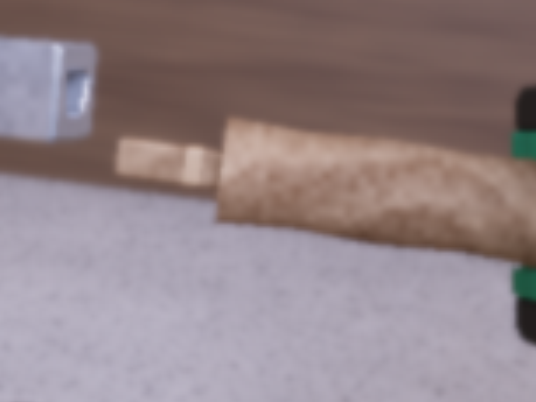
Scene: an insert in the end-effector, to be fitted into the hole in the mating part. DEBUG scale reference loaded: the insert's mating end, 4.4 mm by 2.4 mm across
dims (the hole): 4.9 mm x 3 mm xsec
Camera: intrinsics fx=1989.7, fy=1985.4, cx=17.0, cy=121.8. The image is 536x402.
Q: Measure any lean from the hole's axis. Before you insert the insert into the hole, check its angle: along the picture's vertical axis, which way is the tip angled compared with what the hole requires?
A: Up
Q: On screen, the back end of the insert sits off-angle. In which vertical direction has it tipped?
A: Down
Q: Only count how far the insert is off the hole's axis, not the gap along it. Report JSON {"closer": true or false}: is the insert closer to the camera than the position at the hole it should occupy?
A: {"closer": false}
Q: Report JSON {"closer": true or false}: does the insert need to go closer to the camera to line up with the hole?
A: {"closer": true}
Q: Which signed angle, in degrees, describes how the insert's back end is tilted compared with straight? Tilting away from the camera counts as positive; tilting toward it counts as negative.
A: +12°
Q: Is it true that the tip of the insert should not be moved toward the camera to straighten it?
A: Yes
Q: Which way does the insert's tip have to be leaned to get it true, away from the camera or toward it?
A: Away
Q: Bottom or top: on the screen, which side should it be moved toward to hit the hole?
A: top
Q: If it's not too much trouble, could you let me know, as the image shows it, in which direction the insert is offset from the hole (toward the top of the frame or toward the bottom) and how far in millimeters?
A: Toward the bottom of the frame, 4 mm
